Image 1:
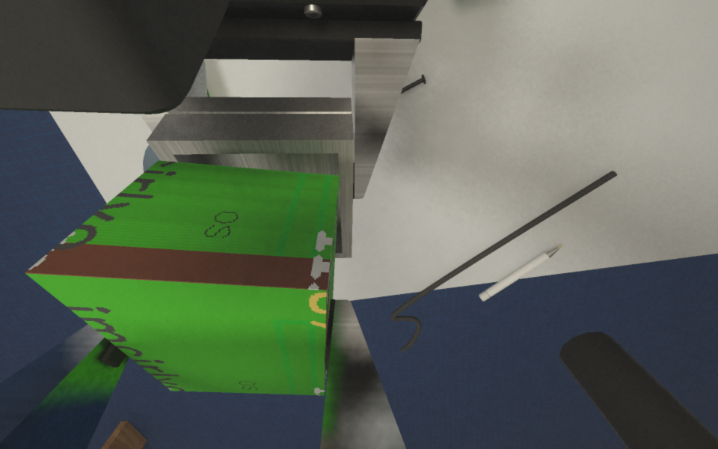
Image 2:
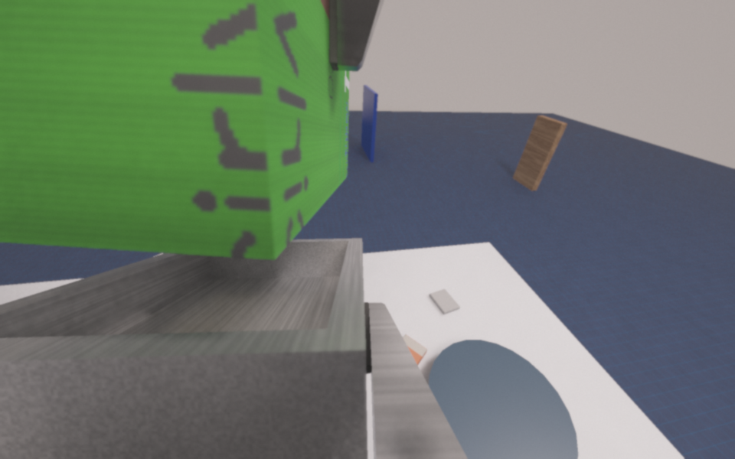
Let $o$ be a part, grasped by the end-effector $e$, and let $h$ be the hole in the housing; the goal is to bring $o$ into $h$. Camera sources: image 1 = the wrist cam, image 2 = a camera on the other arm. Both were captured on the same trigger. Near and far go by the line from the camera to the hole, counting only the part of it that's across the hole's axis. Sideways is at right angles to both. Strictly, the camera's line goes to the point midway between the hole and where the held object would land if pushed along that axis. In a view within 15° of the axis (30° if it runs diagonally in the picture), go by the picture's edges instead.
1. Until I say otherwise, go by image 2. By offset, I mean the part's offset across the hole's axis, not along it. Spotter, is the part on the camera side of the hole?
Yes
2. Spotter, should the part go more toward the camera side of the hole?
No
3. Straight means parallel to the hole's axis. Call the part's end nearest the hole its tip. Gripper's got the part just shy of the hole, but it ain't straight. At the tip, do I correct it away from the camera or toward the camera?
Toward
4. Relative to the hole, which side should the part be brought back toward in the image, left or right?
Right
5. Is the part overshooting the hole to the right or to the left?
left
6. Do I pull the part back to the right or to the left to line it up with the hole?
right
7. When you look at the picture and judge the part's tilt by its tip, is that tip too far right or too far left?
The tip is too far right.
